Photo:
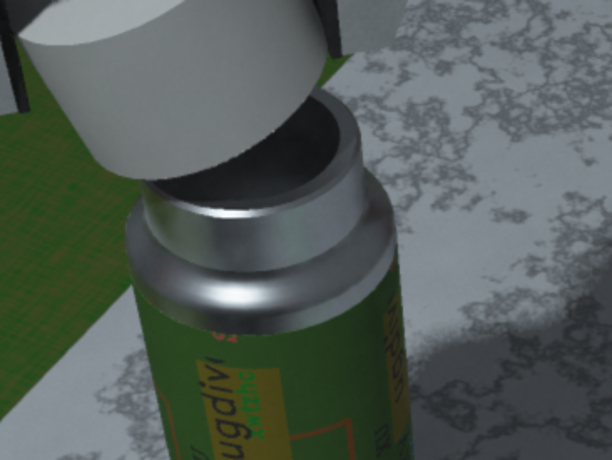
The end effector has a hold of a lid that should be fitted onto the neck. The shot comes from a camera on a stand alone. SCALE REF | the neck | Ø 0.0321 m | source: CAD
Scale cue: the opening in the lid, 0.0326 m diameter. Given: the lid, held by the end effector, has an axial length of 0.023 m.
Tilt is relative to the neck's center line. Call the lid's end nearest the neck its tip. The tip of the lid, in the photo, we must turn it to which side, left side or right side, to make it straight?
left

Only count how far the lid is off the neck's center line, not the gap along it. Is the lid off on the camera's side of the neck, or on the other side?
the other side

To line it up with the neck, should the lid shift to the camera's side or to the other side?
the camera's side

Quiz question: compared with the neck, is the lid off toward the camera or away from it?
Away from it

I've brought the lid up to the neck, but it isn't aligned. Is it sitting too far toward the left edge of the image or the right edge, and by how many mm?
The left edge, 4.5 mm

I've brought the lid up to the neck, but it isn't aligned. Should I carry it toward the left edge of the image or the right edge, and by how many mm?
The right edge, 4.5 mm

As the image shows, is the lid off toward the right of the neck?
No
